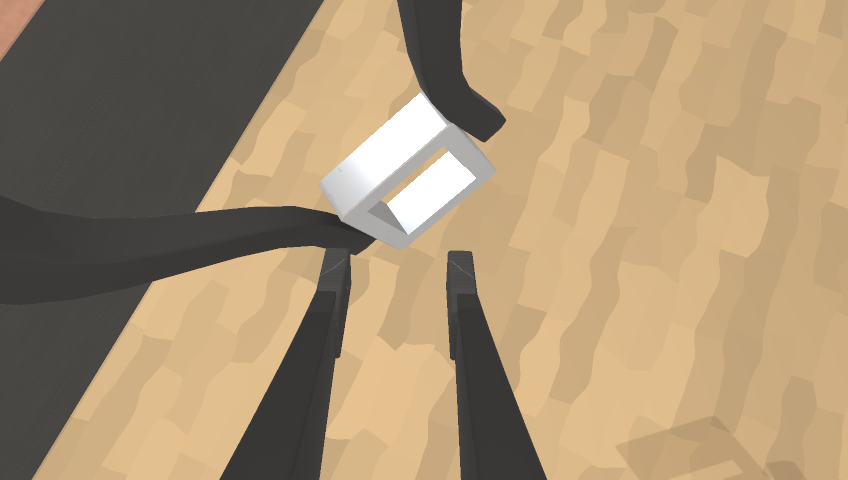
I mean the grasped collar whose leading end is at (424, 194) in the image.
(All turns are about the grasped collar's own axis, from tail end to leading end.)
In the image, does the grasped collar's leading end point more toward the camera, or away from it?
Toward
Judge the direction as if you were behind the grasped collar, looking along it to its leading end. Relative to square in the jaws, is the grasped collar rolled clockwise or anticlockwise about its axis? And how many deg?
8.5° anticlockwise
